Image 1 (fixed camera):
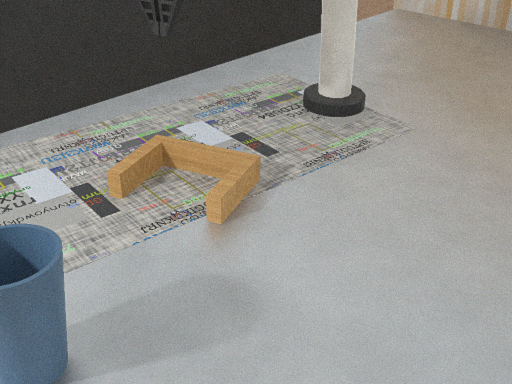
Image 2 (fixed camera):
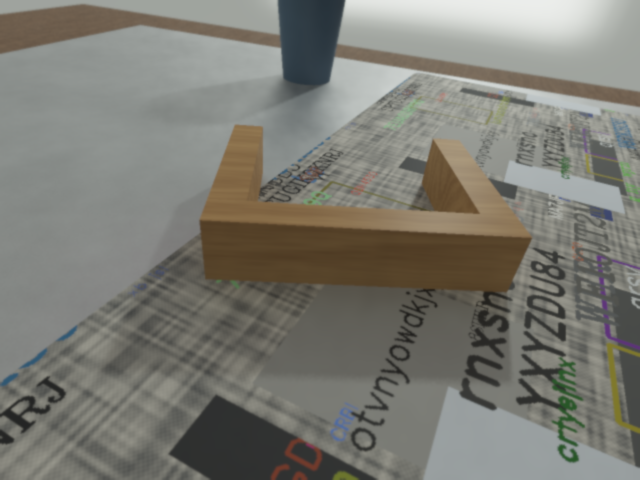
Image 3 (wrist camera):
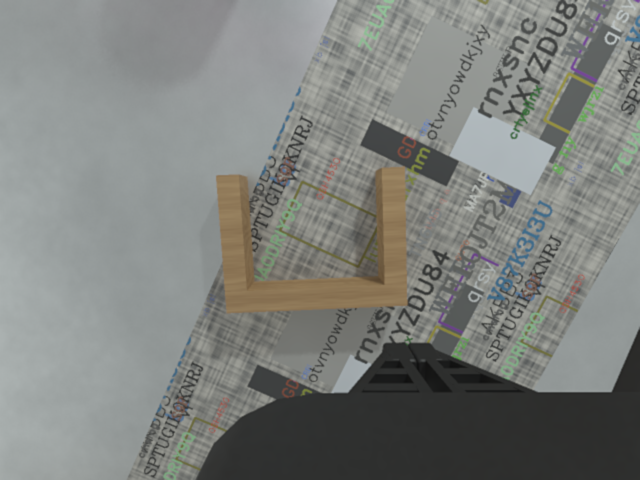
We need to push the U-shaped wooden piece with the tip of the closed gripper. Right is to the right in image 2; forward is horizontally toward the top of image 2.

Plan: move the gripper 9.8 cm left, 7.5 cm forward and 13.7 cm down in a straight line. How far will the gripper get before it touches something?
About 17.2 cm
